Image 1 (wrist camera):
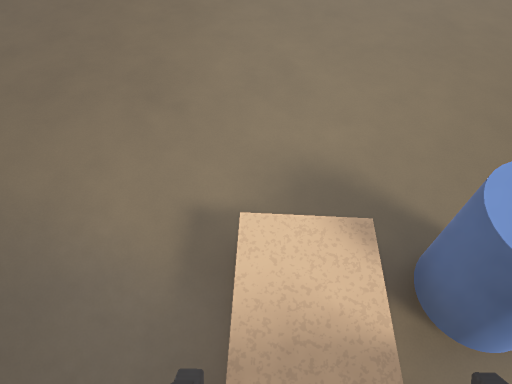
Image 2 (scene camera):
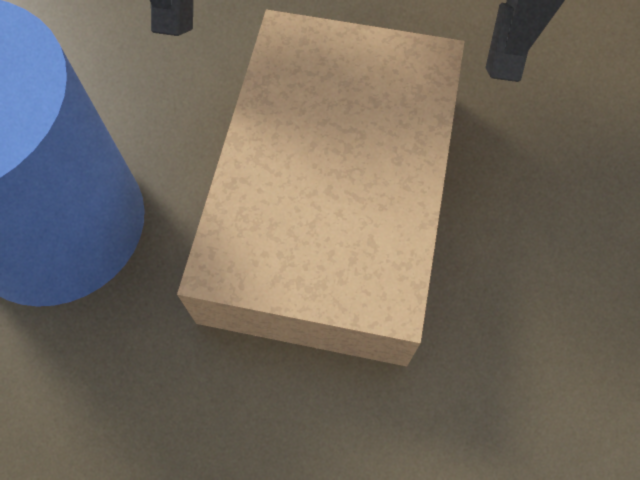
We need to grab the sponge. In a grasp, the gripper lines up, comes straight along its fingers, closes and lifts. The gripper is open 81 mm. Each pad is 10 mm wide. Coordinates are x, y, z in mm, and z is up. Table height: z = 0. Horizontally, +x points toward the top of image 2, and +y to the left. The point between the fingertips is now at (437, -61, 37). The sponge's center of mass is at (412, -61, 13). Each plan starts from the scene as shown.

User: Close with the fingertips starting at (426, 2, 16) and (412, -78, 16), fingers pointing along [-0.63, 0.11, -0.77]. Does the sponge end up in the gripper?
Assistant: No

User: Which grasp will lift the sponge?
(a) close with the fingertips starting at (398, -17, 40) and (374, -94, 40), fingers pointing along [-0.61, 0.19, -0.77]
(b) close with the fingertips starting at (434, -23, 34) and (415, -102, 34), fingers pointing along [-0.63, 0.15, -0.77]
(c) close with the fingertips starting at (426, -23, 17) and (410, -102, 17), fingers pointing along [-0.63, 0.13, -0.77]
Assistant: (c)

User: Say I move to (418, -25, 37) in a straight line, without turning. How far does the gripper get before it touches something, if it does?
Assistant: About 28 mm

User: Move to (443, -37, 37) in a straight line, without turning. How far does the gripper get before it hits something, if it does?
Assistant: All the way

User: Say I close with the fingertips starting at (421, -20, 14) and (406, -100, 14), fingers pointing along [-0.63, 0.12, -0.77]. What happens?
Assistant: It's held firmly, and lifts cleanly.

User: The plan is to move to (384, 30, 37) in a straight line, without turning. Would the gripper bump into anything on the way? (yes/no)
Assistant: yes

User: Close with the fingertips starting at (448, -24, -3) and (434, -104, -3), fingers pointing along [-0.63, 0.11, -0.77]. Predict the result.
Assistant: A finger hits the table on the way in.
